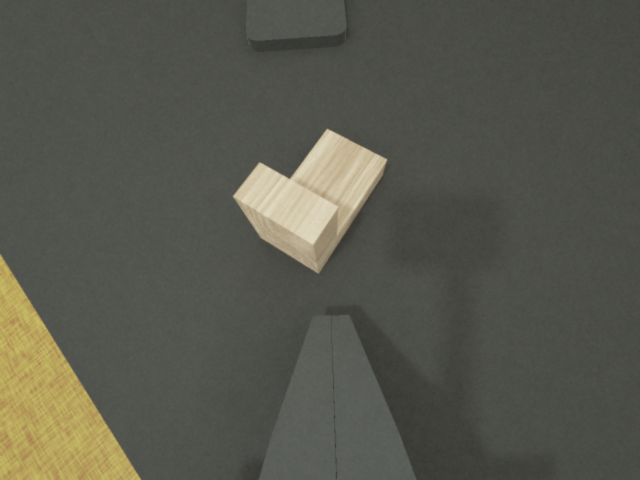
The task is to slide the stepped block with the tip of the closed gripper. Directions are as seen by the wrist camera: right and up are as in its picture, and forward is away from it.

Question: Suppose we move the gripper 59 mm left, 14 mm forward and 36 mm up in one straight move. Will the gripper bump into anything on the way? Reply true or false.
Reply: false

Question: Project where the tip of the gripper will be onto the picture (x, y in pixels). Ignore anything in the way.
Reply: [217, 248]

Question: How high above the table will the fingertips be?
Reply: 12 mm
